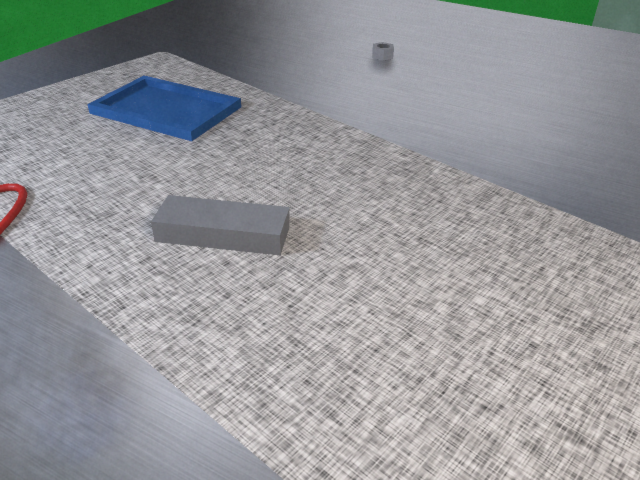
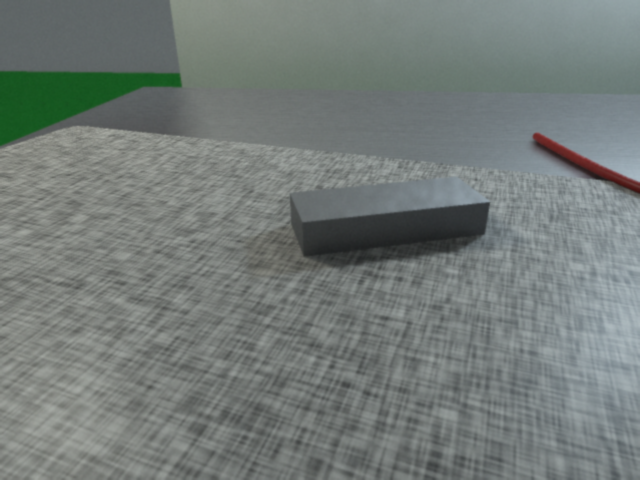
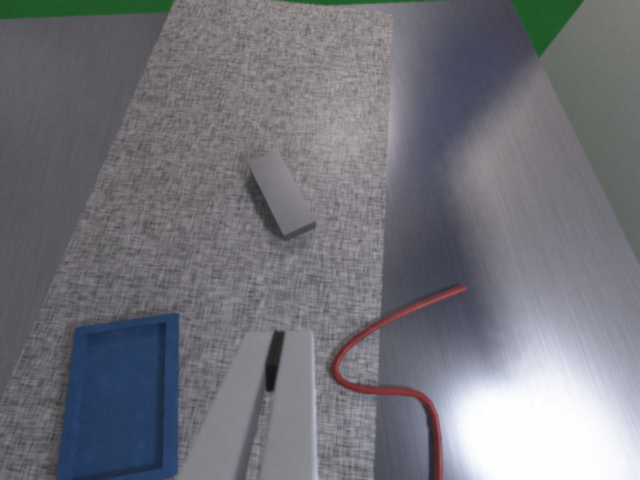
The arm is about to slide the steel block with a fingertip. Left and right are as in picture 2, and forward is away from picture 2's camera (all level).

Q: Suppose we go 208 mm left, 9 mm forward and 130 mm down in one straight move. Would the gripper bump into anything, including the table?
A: No
